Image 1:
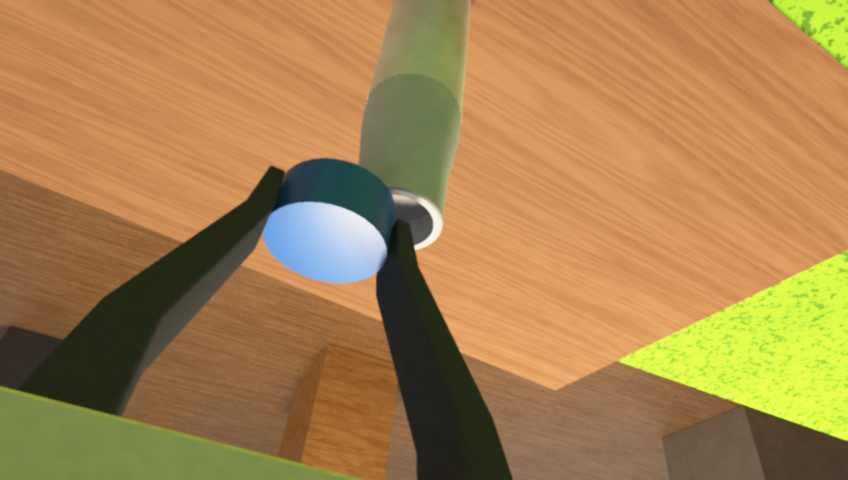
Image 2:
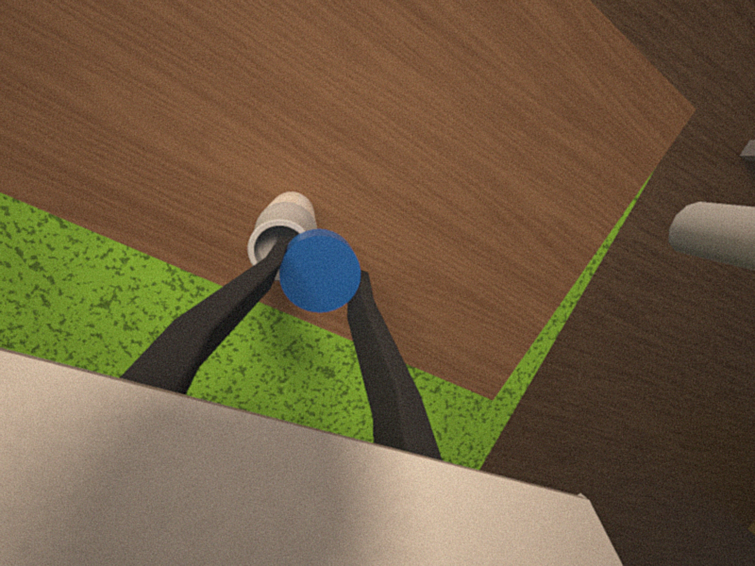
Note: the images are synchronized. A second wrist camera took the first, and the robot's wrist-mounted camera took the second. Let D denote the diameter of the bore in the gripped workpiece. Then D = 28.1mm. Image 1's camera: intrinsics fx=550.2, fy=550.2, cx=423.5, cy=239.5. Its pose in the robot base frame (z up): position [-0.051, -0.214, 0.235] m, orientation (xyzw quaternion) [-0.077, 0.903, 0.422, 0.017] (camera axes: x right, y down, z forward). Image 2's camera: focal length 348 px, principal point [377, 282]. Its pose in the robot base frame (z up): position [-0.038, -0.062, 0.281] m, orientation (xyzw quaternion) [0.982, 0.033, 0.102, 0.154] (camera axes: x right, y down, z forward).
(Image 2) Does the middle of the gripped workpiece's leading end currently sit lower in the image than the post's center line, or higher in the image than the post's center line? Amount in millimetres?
6.7 mm lower
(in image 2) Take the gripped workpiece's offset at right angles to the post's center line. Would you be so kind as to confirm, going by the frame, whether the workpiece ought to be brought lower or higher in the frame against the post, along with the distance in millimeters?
Higher, 6.7 mm
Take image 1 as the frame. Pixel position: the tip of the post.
[394, 222]
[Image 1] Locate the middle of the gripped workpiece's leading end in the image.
[337, 201]
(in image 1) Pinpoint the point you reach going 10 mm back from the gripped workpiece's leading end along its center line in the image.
[329, 228]
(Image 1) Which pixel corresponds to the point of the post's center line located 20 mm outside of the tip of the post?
[384, 279]
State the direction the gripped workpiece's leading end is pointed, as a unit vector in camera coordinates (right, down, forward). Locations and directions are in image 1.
[0.10, -0.76, 0.65]
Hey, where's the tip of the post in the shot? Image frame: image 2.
[281, 251]
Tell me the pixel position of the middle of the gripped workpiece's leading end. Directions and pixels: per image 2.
[319, 264]
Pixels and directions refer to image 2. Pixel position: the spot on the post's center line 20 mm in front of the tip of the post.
[277, 263]
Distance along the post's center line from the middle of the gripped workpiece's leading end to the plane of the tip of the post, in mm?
0.2 mm
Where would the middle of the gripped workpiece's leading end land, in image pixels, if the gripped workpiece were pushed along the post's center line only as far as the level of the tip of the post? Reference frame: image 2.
[319, 264]
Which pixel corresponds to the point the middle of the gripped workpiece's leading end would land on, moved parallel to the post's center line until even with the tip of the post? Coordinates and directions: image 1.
[337, 201]
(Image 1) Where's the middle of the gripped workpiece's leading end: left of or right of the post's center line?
left
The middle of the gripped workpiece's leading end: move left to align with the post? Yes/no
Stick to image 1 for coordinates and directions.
no
